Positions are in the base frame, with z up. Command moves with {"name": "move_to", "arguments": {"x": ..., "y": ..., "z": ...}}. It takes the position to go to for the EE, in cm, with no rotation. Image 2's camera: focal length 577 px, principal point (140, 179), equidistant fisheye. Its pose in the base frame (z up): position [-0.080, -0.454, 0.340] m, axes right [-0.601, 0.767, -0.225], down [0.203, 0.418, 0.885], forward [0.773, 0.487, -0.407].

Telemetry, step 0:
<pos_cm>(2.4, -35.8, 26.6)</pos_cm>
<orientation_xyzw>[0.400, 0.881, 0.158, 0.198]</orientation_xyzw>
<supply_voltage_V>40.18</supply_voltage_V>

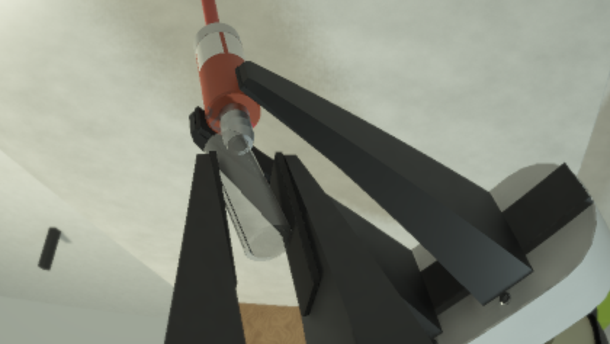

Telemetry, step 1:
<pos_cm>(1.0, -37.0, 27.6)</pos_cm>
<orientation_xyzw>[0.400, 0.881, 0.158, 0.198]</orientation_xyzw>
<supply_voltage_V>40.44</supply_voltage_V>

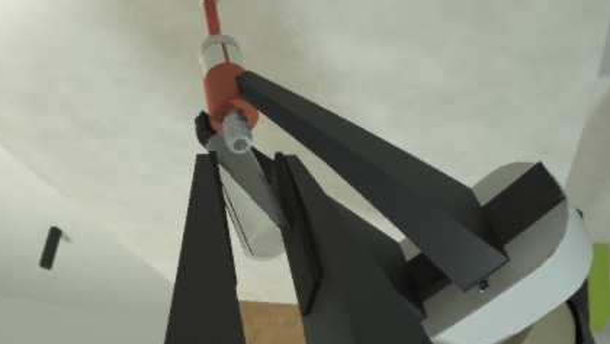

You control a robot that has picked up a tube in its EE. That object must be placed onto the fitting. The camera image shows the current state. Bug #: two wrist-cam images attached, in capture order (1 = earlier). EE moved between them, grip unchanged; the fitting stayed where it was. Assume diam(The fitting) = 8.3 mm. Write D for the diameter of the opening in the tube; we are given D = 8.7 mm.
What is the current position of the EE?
(1.0, -37.0, 27.6)

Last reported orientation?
[0.400, 0.881, 0.158, 0.198]
